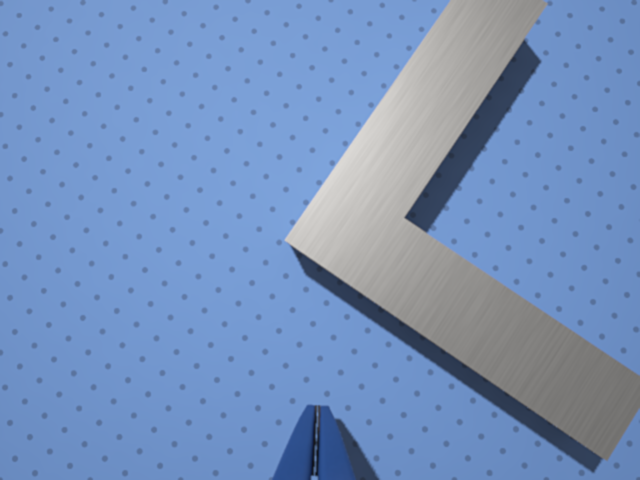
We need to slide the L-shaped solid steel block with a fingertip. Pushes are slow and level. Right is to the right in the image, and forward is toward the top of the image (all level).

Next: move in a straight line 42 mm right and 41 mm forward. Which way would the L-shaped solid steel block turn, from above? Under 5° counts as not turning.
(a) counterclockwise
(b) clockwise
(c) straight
a

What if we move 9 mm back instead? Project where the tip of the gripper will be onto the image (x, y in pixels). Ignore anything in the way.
[317, 447]

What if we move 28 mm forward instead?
[317, 324]
